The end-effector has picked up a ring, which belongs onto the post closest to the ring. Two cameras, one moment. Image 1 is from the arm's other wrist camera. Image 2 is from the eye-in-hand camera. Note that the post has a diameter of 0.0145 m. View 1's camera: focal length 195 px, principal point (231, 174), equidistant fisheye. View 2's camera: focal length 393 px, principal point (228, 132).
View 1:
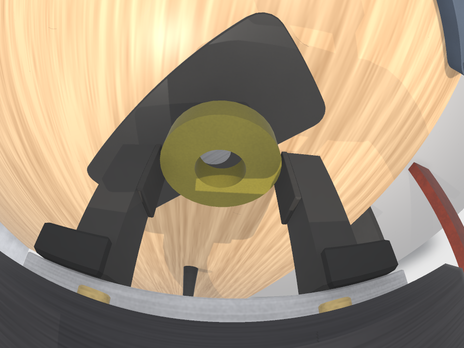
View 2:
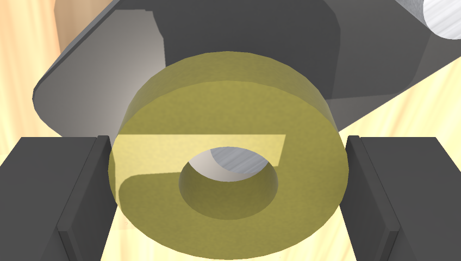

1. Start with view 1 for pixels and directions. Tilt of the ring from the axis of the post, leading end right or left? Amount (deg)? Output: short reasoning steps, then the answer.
Leading end at (221, 151)
10 mm back along its center line: (220, 168)
If it were straight, that would be at (220, 168)
The difference has a component of 0.3 px right
At about 2.84 px/mm, that's 0.3 / 2.84 = 0.1 mm
Its tail end leans asin(0.1 / 10) = 1° that way, so its leading end points left
=> Left, 1 degree
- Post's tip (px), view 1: (212, 150)
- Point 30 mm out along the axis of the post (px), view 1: (204, 215)
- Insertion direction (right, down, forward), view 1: [0.01, -0.70, 0.71]
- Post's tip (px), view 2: (245, 146)
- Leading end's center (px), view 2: (228, 149)
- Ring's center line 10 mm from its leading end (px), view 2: (228, 182)
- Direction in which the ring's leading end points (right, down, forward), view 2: [0.00, -0.58, 0.81]
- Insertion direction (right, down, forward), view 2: [-0.01, -0.58, 0.82]
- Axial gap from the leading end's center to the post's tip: 0.5 mm
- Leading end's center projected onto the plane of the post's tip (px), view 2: (228, 147)
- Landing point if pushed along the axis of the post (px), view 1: (221, 150)
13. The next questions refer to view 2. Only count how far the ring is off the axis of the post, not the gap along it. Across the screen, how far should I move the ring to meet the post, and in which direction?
3.5 mm to the right
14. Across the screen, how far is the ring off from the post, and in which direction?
3.5 mm to the left
